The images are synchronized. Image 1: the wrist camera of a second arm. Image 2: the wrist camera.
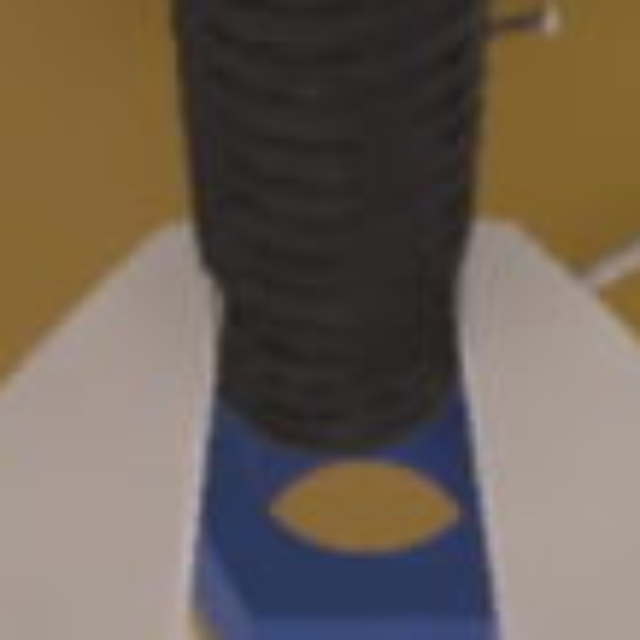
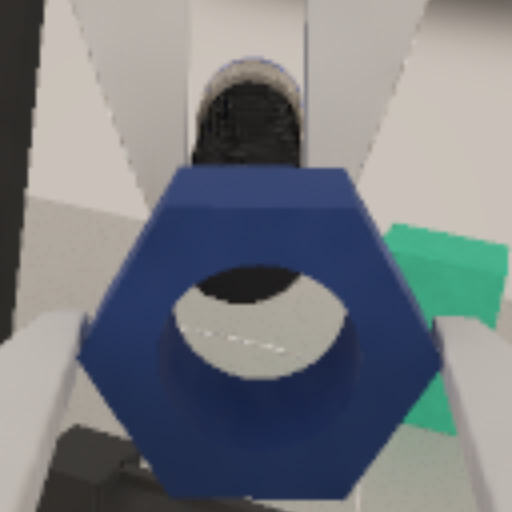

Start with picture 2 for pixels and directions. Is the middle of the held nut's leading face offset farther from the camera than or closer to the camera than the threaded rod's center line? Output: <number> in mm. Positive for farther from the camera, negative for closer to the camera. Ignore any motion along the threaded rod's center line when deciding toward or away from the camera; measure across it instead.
3
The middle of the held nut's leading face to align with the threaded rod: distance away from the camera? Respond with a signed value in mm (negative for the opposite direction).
-3
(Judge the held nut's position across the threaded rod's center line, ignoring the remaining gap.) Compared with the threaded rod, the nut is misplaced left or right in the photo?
Right
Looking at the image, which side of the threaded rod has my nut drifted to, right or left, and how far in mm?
Right, 3 mm
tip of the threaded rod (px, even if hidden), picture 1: (336, 358)
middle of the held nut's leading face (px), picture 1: (365, 445)
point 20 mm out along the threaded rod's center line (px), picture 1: (338, 483)
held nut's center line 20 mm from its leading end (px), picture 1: (364, 551)
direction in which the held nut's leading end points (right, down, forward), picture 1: [-0.02, -0.74, -0.67]
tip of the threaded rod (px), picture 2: (242, 237)
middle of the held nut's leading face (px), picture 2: (259, 299)
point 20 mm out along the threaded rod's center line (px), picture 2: (239, 281)
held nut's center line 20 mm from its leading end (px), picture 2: (258, 359)
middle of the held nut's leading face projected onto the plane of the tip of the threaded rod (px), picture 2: (260, 257)
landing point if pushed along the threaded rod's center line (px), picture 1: (366, 330)
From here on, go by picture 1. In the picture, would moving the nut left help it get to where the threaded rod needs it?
Yes
